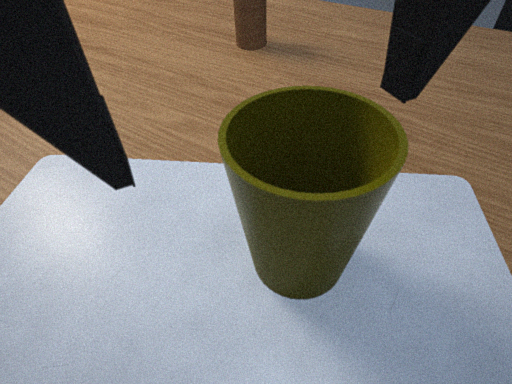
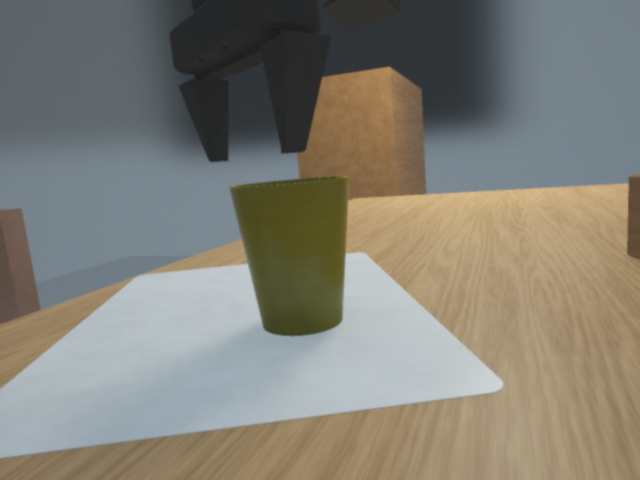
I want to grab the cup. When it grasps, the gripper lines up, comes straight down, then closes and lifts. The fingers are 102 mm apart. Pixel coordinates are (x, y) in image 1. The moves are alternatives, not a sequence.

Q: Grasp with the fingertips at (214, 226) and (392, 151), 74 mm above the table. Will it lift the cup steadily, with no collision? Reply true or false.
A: true

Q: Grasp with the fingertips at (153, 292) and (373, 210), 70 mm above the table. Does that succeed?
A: No.

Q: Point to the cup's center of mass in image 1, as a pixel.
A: (302, 210)

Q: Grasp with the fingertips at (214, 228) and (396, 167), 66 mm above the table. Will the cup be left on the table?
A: No.

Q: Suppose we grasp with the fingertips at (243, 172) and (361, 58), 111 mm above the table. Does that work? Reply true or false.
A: false

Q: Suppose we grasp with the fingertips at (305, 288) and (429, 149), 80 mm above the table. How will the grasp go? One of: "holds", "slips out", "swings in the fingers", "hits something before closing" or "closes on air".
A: slips out

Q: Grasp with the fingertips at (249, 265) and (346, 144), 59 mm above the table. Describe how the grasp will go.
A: It's held firmly, and lifts cleanly.

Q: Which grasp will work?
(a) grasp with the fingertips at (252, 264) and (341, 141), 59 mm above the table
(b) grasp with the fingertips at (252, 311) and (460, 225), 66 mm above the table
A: (a)

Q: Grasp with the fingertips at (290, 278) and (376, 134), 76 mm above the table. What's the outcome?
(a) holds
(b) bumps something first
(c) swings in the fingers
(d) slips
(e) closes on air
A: a

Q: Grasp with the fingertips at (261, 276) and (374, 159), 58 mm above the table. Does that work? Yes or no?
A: Yes
